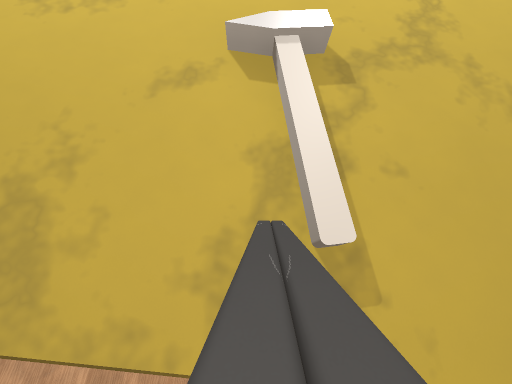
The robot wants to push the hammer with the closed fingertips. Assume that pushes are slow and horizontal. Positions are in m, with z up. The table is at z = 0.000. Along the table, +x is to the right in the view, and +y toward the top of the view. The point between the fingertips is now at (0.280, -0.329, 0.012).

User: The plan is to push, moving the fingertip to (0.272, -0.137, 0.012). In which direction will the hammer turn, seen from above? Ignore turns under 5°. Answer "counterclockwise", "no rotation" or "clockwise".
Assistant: clockwise

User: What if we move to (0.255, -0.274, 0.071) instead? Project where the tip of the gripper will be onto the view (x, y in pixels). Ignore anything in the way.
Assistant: (208, 38)

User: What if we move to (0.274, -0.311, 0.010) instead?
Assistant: (258, 198)

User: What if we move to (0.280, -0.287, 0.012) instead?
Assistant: (268, 159)
